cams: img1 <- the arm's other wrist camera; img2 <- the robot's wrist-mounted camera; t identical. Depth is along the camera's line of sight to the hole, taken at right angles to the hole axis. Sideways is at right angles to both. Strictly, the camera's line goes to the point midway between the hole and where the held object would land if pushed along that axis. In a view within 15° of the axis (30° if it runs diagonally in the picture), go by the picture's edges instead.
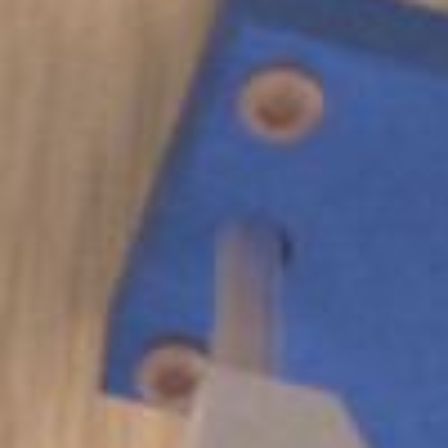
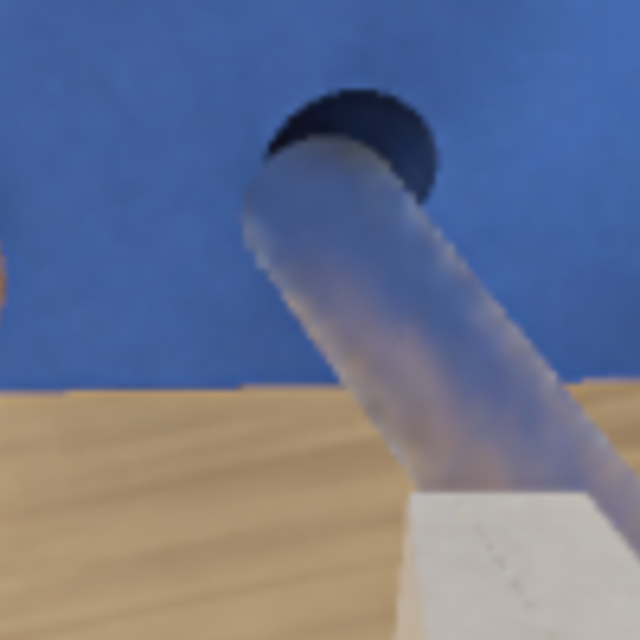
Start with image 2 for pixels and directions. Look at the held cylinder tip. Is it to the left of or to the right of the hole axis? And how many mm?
1.5 mm left
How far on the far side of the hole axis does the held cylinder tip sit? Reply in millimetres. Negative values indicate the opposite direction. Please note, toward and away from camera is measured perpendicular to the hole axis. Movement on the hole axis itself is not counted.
+0.4
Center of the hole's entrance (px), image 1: (258, 249)
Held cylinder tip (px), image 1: (248, 238)
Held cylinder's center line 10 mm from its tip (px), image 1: (246, 326)
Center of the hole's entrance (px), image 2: (350, 169)
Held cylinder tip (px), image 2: (318, 207)
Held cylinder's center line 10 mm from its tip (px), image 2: (449, 383)
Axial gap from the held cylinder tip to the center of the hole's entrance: 0.3 mm
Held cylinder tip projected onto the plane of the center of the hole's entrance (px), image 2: (314, 202)
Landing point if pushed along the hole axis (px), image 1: (248, 235)
